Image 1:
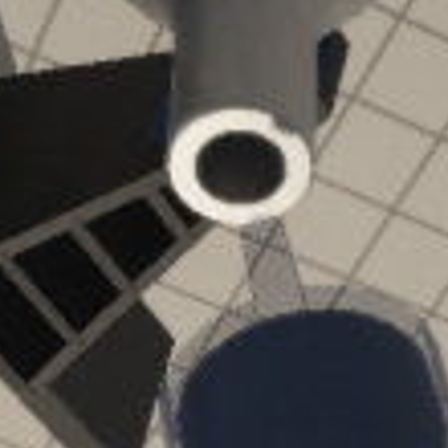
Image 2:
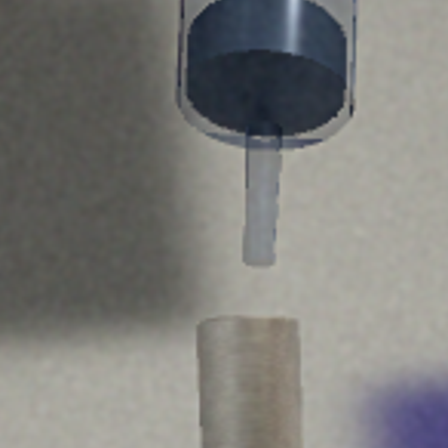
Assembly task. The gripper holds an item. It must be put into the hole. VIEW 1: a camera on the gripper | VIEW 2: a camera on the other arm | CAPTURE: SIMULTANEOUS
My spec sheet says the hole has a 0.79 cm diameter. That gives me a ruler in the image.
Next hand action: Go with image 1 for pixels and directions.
Tilt the item's tail end 9.8° left, pivoting on its leading end. Shift the item 0.2 cm left. Then guide it straight in.
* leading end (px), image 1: x=262, y=230
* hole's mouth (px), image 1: x=240, y=168
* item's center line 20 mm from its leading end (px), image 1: x=304, y=402
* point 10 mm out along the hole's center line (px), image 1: x=237, y=248
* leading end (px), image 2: x=259, y=262
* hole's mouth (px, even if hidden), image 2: x=247, y=320
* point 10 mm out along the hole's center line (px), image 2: x=244, y=234
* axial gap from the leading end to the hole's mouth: 0.7 cm
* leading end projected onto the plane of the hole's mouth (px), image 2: x=261, y=321
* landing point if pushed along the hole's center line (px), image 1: x=263, y=176

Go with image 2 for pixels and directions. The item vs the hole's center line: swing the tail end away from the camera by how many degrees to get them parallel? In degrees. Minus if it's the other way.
-8.9

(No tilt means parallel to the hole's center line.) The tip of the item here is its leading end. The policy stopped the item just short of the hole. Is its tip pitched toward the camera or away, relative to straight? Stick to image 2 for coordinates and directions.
Its tip is pitched toward the camera.

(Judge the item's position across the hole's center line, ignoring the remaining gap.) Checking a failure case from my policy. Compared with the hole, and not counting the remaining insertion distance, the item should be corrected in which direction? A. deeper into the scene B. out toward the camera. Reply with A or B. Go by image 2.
B
